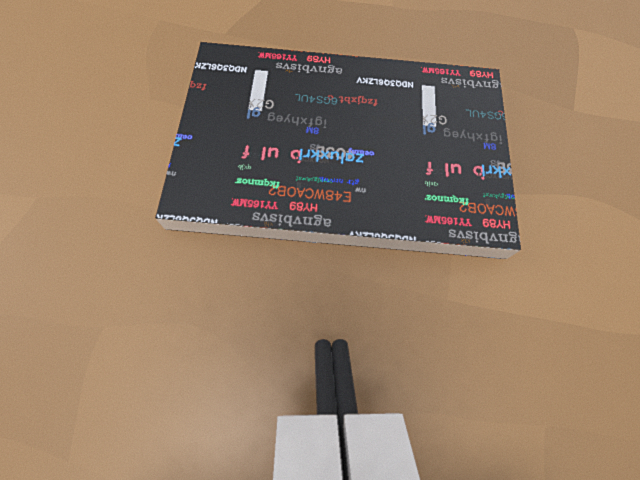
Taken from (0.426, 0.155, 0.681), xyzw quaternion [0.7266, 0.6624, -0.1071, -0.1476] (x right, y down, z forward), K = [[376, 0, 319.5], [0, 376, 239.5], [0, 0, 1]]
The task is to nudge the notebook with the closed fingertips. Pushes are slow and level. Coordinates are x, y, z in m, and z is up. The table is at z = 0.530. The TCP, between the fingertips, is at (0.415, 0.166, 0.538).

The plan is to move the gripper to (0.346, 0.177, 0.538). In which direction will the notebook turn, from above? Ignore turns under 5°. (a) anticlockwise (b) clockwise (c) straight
c
